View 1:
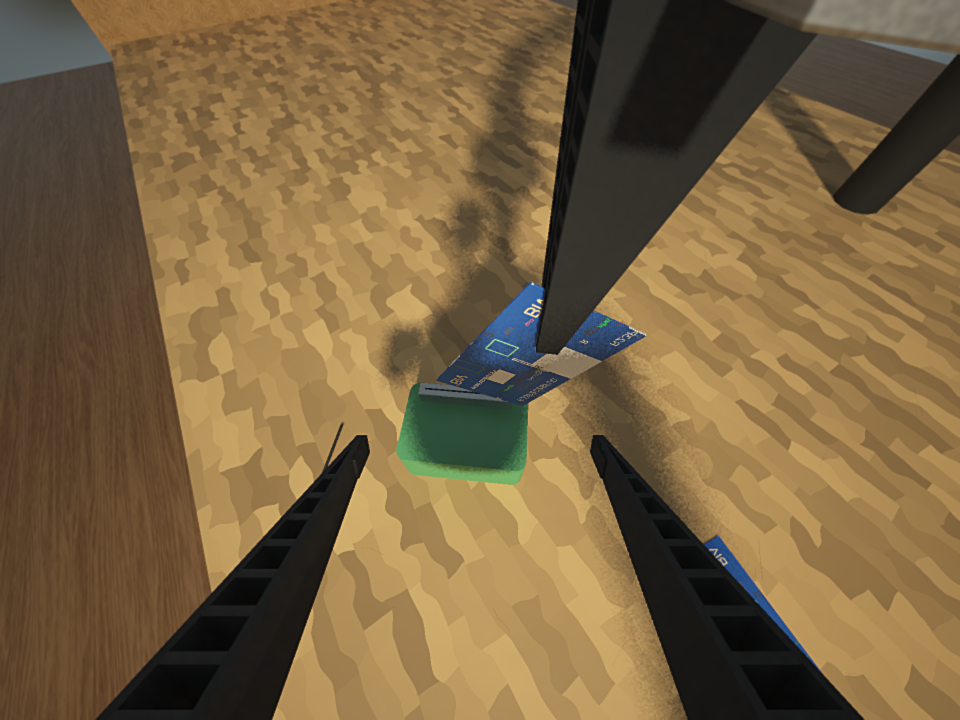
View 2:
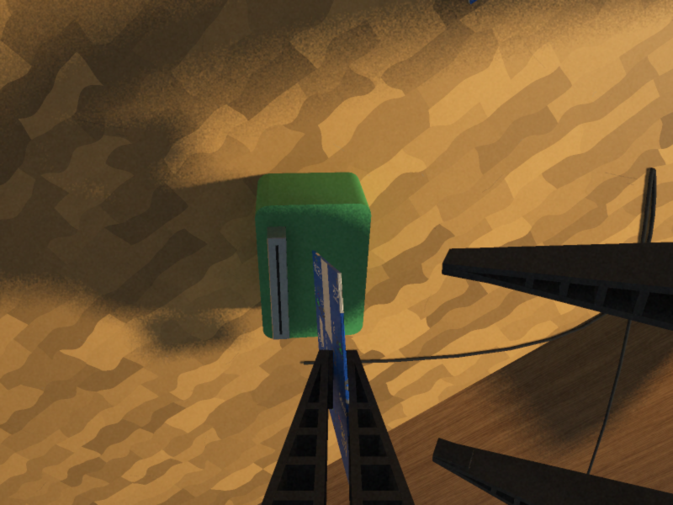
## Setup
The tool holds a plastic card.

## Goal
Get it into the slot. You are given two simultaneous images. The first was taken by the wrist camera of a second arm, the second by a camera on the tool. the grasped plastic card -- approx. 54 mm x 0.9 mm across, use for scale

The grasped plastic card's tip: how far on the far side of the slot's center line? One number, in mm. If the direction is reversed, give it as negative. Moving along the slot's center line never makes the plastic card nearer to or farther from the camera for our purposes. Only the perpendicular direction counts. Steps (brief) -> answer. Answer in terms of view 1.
View 1: tip at [481, 393], slot at [465, 392]
View 2: tip at [317, 314], slot at [279, 292]
Let g be the gap along the axis, d the offset away from view 1's camera, and s the offset to the right in view 1
s ≈ 9.4 mm
In view 1 it looks -1.8 mm out along the axis: 0.46 g + 0.89 d - 0.04 s = -1.8
In view 2 it looks 9.4 mm out along the axis: 0.61 g + 0.16 d - 0.78 s = 9.4
Solving: g = 32.2 mm, d = -18.3 mm
Answer: -18.3
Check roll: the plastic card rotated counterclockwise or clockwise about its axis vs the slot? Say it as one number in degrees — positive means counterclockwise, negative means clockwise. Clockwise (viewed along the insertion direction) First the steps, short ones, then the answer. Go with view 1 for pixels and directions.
Across its tip, its midline runs from [438, 380] to [520, 404]
Matched to the slot, that would run from [438, 379] to [520, 406]
So it's rolled about 2° counterclockwise
Answer: 2
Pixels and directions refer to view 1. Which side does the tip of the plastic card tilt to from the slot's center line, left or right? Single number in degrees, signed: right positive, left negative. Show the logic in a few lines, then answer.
Tip at [481, 393]
50 mm back along its center line: [534, 354]
If it were straight, that would be at [480, 340]
The difference has a component of 53.9 px right
At about 2.3 px/mm, that's 53.9 / 2.3 = 23.4 mm
Its back end leans asin(23.4 / 50) = 28° that way, so its tip points left
Answer: -28
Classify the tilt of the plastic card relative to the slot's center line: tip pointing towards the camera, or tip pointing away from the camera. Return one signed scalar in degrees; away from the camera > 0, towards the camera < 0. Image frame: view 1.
6
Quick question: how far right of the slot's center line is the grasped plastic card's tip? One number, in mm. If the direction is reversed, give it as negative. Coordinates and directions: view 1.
9.4
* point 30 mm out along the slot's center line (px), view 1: [463, 368]
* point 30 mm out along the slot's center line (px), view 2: [279, 334]
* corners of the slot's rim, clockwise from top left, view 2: [275, 247], [278, 246], [282, 333], [279, 333]
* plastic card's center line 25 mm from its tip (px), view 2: [322, 327]
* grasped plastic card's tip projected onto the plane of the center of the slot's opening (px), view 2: [312, 270]
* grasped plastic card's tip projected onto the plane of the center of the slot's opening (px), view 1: [482, 416]
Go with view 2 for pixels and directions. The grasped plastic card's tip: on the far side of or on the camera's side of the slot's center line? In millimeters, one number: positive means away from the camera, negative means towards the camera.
-12.0
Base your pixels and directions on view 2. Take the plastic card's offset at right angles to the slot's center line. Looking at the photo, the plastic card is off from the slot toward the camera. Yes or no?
Yes
